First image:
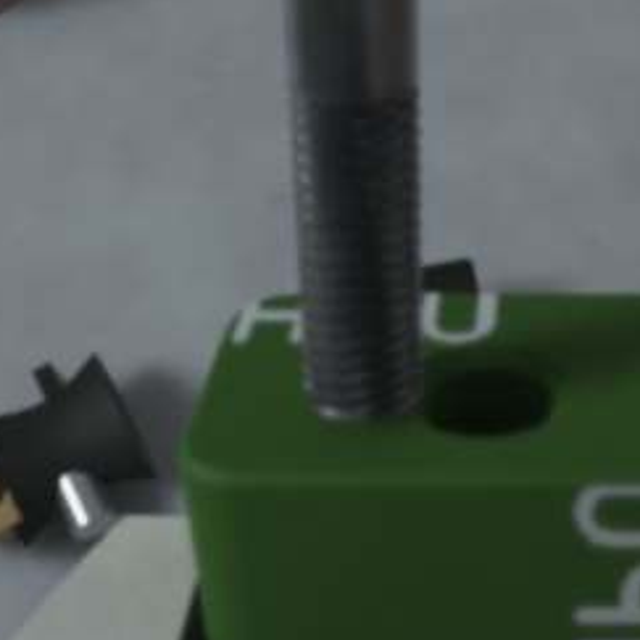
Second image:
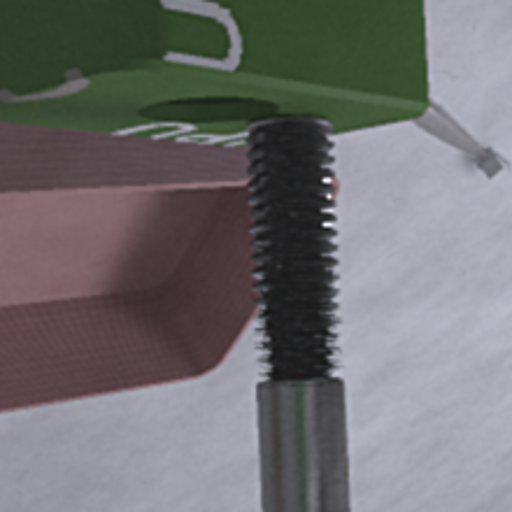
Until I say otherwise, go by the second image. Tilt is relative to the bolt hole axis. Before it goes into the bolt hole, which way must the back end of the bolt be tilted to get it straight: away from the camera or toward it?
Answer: The back end must be tilted 3° away from the camera.

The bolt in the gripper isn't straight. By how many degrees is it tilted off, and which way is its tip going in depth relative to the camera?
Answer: 3°, tip away from the camera

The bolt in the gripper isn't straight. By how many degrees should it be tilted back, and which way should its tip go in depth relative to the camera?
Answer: 3°, tip toward the camera

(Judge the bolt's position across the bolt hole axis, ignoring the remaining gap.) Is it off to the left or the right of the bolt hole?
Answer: right

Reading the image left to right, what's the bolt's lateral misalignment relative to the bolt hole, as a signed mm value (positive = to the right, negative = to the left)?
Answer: +6.7 mm

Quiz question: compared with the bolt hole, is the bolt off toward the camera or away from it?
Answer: Away from it

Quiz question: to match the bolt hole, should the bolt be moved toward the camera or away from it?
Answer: Toward it
